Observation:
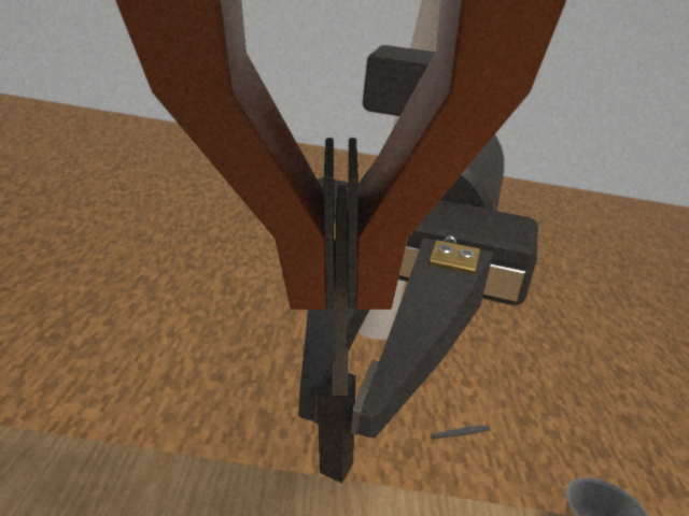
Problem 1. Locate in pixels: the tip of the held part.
x=339, y=389
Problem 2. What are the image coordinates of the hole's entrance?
x=336, y=379
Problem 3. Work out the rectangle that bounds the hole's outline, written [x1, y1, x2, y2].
[325, 371, 347, 389]
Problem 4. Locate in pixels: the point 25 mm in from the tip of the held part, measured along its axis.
x=340, y=320
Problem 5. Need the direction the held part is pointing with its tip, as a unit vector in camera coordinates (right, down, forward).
[-0.01, 0.77, 0.63]
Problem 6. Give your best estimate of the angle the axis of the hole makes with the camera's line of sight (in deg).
39
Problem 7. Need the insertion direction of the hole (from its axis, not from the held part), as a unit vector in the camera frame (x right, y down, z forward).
[0.00, 0.78, 0.63]
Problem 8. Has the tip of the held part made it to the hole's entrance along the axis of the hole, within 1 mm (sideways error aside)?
no
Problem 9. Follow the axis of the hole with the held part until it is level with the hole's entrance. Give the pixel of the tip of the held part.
x=339, y=396
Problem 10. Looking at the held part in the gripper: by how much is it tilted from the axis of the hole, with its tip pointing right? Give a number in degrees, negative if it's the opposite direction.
0
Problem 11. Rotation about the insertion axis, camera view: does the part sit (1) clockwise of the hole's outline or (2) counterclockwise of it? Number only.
2
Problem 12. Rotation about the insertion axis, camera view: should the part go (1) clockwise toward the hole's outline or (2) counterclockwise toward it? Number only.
1
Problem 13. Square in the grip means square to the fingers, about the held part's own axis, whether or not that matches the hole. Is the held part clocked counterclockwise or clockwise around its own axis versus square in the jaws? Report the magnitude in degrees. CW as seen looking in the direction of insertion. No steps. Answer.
0°
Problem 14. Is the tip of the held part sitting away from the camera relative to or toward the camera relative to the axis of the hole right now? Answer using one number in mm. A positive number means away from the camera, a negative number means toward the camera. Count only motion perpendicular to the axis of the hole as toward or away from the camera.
-5.4
